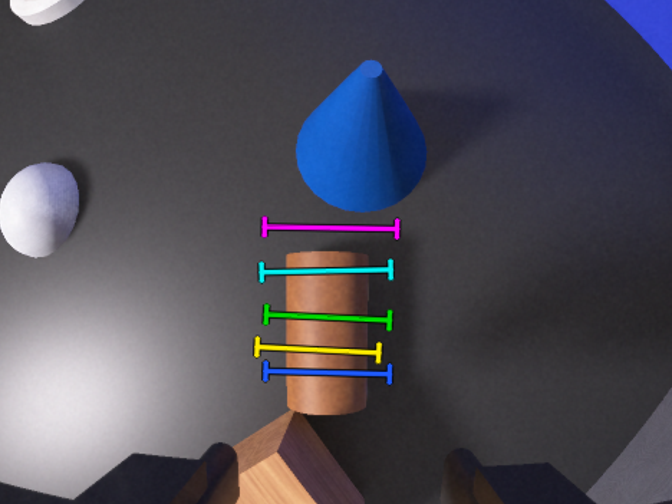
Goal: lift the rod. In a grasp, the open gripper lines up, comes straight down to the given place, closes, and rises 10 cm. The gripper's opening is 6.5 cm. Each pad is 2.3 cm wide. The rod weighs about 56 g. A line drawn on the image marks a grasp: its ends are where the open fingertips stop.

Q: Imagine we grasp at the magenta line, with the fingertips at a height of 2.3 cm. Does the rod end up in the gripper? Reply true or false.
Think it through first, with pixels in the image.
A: Open fingertips: (264, 226) and (397, 228)
Way in: clear.
Between the pads: nothing. They close 0.2 cm to the side of it.
Answer: false
